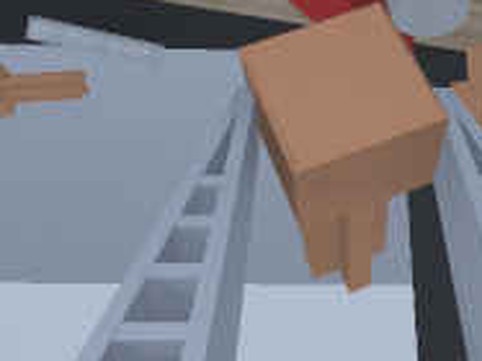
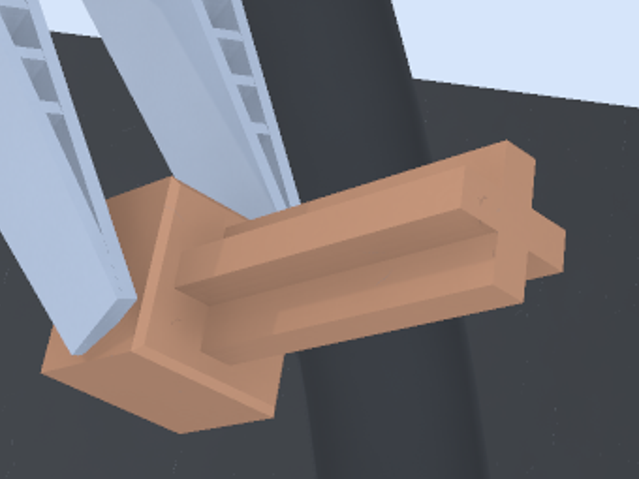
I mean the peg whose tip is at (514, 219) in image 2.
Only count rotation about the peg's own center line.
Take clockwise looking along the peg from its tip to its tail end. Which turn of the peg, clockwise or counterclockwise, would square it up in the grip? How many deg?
counterclockwise, 22 degrees
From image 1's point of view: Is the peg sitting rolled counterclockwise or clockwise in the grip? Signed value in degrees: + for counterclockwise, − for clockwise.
22
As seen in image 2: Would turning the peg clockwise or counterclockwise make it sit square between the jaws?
counterclockwise
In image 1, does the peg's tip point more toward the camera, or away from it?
away
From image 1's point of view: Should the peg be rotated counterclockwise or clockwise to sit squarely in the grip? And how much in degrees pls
clockwise, 22 degrees
